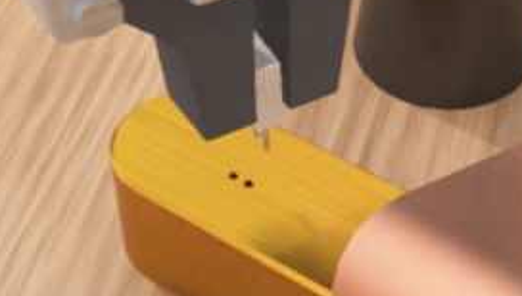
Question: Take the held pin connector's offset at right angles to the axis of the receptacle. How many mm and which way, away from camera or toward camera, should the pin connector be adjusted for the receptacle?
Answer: 2.0 mm away from the camera.
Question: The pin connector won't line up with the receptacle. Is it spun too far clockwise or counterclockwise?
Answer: It's spun 24.1° too far clockwise.
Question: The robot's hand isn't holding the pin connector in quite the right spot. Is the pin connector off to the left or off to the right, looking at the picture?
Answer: It's off to the right.
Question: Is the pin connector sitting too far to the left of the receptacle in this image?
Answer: No
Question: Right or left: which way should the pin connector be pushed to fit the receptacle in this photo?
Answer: It should be pushed to the left.
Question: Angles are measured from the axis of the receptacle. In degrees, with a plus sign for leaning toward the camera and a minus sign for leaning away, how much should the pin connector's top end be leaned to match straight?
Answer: -6.5°
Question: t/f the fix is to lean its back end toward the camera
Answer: false
